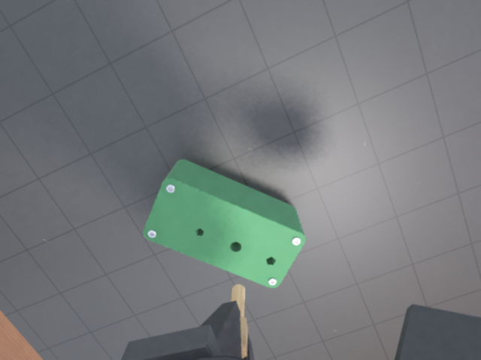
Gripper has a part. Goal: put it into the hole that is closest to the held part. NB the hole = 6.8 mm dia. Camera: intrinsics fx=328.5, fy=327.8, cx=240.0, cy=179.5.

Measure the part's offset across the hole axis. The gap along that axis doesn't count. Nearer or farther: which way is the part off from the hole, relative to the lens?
Farther
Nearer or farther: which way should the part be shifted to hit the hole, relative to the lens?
Nearer
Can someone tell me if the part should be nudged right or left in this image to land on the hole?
It should be nudged left.
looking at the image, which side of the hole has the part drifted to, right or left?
right
